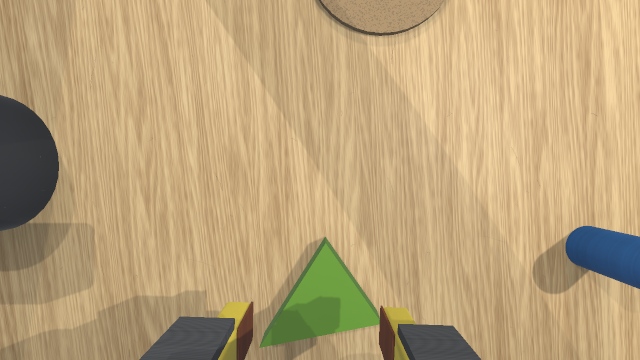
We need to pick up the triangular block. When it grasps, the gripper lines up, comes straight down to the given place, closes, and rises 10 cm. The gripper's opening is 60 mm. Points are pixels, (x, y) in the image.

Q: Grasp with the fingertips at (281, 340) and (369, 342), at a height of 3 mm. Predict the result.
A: A finger hits the triangular block on the way in.
